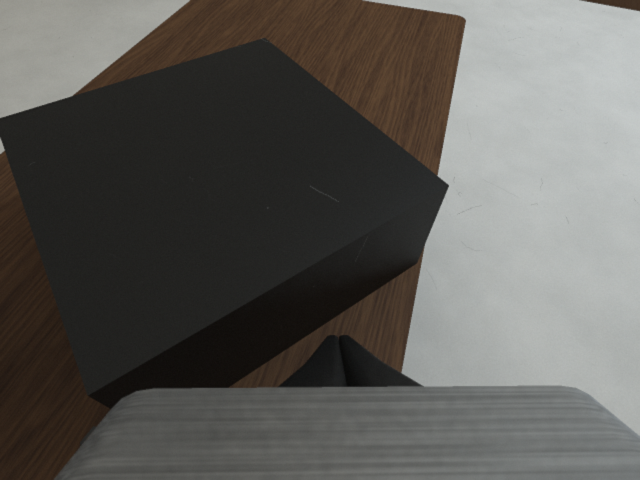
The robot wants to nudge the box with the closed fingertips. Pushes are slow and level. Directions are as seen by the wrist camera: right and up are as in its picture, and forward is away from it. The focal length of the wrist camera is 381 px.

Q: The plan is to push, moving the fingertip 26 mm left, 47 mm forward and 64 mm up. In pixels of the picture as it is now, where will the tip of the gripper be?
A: (278, 189)

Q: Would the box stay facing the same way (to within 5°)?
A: No
